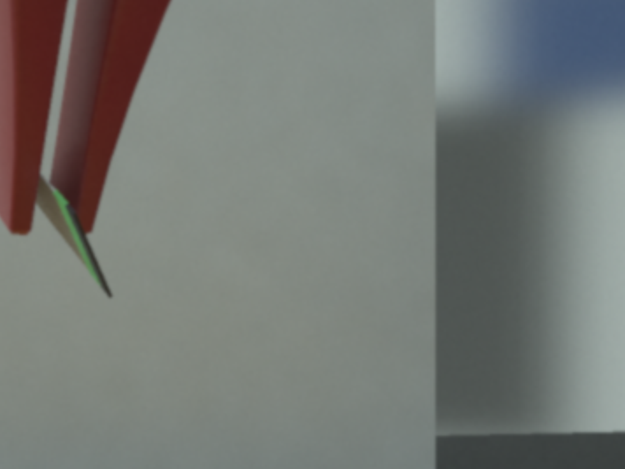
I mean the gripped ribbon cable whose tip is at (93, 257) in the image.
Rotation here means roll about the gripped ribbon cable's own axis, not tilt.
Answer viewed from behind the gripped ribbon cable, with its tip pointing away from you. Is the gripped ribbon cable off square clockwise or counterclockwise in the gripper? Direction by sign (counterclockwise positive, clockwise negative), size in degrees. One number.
-31.0

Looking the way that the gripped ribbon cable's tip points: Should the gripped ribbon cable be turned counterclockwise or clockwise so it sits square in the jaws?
Counterclockwise

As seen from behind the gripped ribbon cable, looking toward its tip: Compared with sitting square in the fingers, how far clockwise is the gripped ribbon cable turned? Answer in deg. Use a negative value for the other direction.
+31.0

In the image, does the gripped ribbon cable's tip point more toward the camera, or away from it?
Toward
